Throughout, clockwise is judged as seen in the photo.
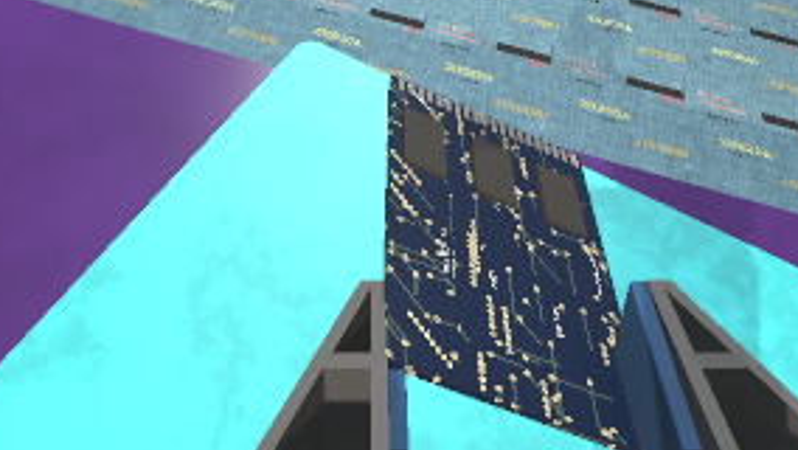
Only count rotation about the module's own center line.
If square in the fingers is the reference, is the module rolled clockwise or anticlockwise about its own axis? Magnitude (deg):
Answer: 26.7° clockwise
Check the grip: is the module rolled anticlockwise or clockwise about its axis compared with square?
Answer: clockwise
